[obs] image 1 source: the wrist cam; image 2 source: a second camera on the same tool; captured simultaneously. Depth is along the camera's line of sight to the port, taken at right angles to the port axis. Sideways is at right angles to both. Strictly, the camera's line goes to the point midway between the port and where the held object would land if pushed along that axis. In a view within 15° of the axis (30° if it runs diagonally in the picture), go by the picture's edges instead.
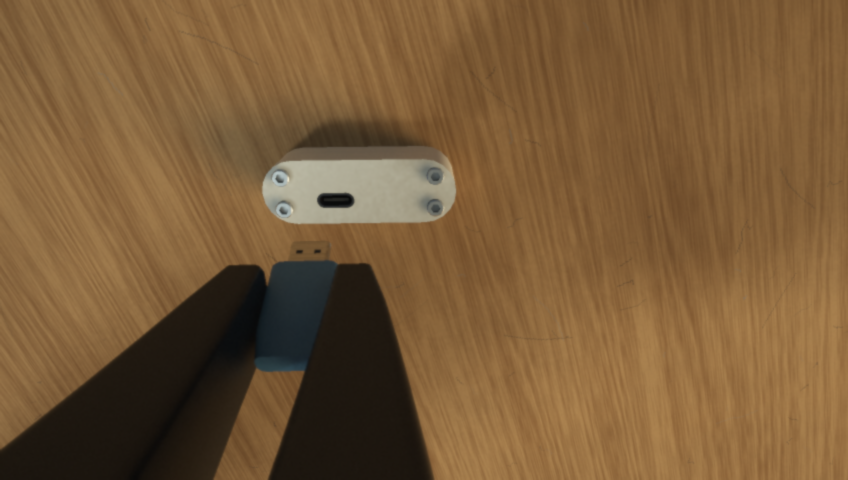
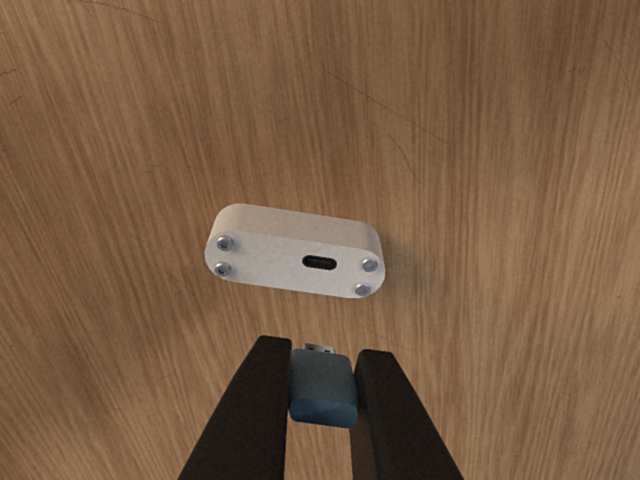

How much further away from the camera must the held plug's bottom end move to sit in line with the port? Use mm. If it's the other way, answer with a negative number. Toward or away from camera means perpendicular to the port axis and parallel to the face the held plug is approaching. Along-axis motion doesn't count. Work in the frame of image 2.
-1

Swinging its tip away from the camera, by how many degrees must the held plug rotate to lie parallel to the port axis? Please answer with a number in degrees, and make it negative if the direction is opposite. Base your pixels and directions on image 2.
-22

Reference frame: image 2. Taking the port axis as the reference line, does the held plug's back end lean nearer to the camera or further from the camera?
nearer
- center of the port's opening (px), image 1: (335, 200)
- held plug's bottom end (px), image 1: (311, 244)
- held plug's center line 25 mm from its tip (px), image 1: (293, 344)
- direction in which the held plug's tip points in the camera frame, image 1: [-0.03, -0.70, 0.72]
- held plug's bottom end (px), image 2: (317, 349)
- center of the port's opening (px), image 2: (319, 262)
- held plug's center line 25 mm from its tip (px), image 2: (322, 402)
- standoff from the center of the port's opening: 33 mm
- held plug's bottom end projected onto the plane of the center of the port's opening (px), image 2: (318, 266)
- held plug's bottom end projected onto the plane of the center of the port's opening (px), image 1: (335, 195)
